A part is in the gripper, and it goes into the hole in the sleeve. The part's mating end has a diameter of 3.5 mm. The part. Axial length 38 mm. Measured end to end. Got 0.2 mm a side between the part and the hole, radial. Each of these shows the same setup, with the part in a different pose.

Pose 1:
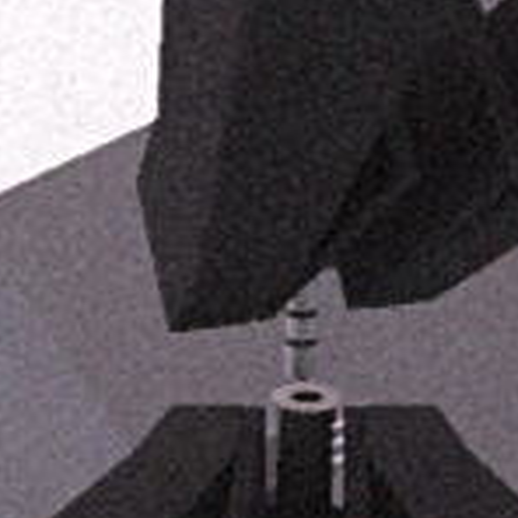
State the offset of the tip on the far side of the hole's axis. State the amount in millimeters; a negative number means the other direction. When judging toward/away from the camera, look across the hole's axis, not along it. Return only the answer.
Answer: 0.7
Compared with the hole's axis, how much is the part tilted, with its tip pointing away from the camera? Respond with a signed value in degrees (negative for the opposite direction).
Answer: 0

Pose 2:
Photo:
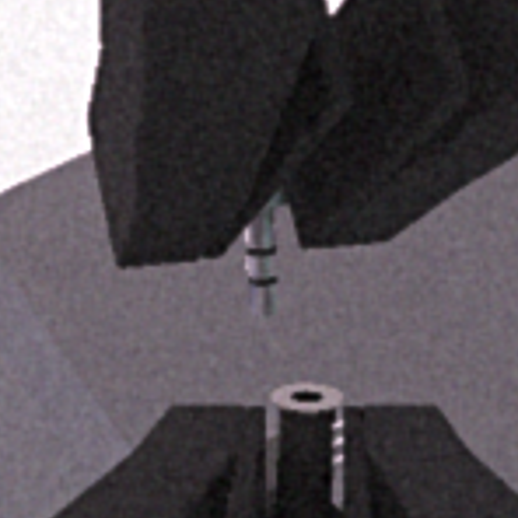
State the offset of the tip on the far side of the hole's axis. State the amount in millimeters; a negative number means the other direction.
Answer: 3.9
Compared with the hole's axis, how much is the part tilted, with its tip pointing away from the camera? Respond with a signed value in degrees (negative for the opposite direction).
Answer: 2

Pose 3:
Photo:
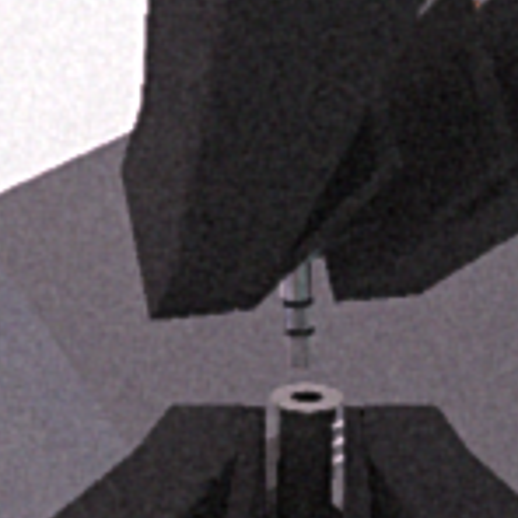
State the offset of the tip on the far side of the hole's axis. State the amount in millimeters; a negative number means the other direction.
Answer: 1.5
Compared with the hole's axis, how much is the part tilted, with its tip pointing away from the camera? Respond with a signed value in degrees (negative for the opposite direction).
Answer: 2

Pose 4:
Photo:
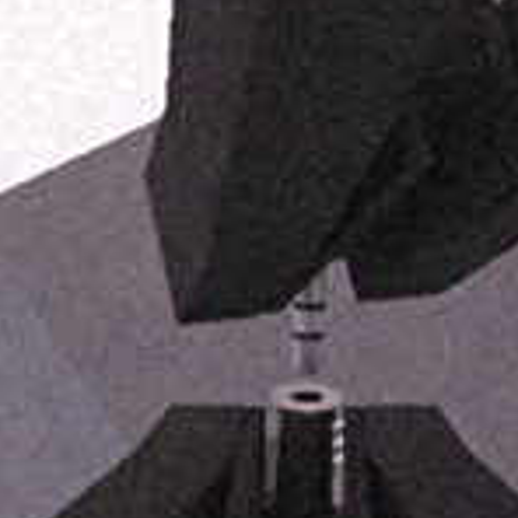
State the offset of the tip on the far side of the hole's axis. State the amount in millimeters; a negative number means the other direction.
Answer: 0.0
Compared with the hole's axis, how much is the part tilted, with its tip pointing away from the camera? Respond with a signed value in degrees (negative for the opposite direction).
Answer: 0

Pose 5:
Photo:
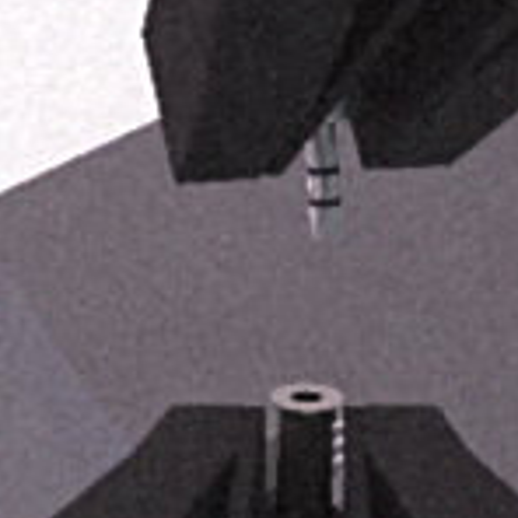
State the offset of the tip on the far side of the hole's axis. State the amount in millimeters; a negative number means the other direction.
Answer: 0.9
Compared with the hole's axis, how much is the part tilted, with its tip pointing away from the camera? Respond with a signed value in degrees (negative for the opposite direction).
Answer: 0

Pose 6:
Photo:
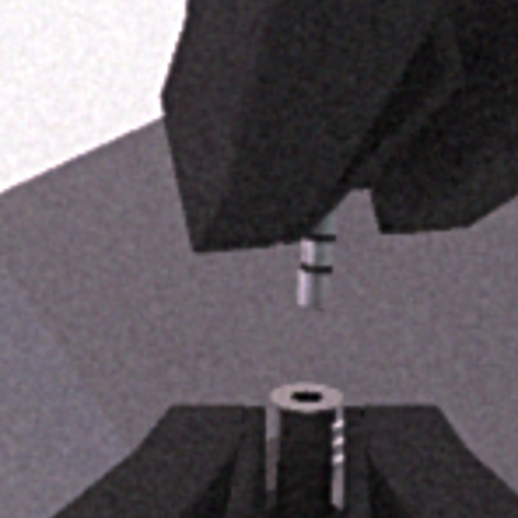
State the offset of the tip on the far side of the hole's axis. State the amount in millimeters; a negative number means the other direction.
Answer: -3.2
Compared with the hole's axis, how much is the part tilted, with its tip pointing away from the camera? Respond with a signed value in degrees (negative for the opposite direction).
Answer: -2

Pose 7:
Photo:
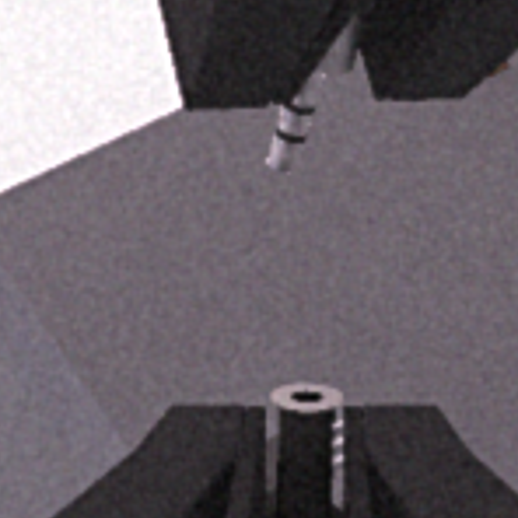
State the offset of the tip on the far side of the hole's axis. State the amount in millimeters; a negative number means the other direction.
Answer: 5.8
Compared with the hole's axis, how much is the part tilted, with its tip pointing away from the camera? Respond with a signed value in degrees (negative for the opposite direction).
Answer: 15

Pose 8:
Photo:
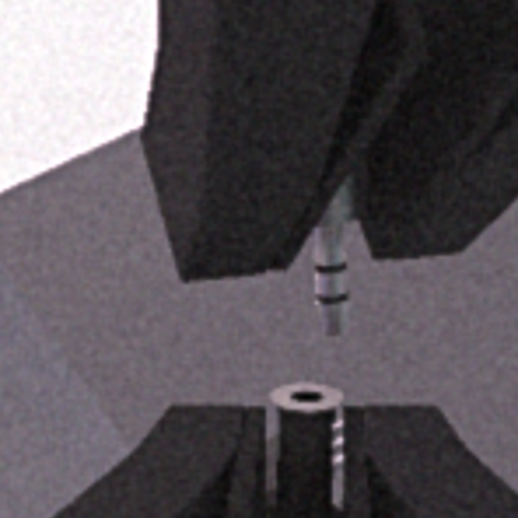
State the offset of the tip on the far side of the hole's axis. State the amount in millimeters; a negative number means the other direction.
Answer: -1.0
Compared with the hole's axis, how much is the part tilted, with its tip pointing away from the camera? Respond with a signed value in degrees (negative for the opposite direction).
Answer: 3
